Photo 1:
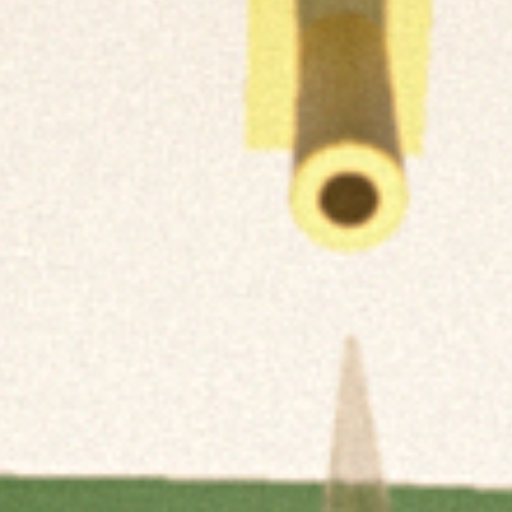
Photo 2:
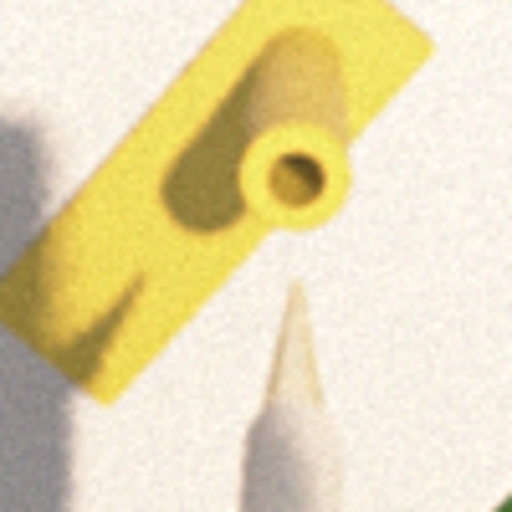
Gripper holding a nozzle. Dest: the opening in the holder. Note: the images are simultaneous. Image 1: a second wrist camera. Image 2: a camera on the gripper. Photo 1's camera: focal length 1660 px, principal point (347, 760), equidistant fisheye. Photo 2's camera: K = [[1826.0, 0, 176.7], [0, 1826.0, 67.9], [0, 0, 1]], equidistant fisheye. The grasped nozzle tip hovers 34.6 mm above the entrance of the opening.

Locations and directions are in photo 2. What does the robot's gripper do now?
It's lined up and straight, so guide it straight in.
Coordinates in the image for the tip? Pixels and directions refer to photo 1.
(351, 340)
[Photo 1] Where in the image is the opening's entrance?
(349, 199)
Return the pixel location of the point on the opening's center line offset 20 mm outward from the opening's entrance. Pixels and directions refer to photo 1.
(352, 273)
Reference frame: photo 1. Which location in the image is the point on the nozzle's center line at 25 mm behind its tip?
(355, 486)
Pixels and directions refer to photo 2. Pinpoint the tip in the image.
(296, 282)
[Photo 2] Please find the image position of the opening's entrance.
(296, 179)
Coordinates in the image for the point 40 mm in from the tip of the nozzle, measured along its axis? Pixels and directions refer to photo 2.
(291, 464)
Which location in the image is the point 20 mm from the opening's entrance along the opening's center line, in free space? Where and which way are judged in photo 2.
(294, 234)
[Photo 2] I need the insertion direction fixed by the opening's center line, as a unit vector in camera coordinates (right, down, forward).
[0.07, -0.21, 0.97]
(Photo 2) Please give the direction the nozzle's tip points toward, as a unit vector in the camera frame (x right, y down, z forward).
[0.07, -0.21, 0.97]
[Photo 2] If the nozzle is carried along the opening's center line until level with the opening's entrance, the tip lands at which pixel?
(299, 180)
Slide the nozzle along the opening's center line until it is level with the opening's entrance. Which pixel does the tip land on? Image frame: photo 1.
(346, 201)
